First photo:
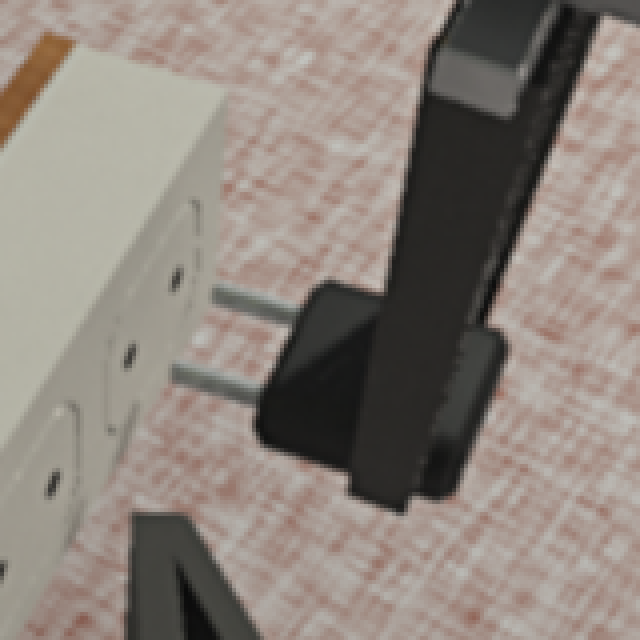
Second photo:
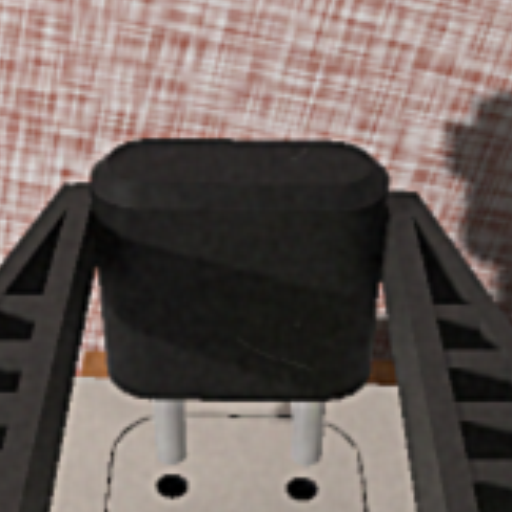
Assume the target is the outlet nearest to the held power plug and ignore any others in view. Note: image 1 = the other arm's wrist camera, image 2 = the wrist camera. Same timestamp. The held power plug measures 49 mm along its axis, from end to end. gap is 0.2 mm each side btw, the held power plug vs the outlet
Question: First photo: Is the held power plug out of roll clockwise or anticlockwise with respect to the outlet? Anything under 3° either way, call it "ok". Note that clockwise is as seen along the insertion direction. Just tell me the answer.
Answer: ok
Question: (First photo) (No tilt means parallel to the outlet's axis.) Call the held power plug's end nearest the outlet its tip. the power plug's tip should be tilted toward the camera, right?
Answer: no
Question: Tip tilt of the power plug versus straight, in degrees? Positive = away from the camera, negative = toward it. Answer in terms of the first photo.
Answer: -2°
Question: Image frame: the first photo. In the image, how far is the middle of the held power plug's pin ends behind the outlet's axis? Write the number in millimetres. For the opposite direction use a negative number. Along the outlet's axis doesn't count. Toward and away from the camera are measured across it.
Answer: -0.2
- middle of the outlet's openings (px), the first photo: (153, 317)
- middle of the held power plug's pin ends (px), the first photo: (193, 330)
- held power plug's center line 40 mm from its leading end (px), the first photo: (427, 402)
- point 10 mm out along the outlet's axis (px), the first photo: (209, 336)
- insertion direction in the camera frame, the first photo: [-0.91, -0.34, 0.23]
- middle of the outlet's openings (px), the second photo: (237, 487)
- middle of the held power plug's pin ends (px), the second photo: (239, 456)
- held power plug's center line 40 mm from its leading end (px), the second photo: (239, 227)
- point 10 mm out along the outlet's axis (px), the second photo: (239, 442)
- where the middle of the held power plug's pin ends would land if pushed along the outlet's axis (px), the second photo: (237, 489)
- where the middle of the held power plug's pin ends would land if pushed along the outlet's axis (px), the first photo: (153, 316)
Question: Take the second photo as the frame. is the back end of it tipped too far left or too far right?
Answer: left
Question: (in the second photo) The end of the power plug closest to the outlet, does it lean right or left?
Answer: It leans right.
